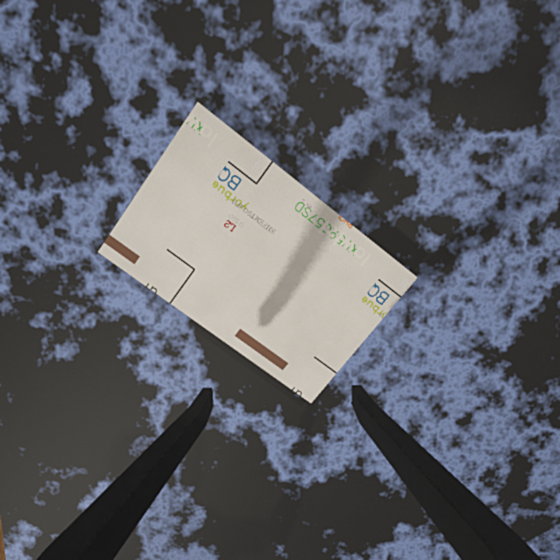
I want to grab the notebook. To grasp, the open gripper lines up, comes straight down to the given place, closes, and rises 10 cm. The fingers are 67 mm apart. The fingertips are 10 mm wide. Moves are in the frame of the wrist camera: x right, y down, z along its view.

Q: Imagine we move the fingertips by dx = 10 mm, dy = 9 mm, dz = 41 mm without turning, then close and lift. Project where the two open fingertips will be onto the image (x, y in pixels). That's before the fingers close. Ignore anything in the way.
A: [244, 385] and [352, 383]

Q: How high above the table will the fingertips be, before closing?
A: 6 mm

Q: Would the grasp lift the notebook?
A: No

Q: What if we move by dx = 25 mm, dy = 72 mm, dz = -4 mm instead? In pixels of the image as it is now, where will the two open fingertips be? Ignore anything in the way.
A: [263, 553] and [406, 550]

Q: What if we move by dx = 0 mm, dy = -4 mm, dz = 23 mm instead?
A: [222, 374] and [341, 372]

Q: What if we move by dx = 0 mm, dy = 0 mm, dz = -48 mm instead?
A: [181, 452] and [384, 448]
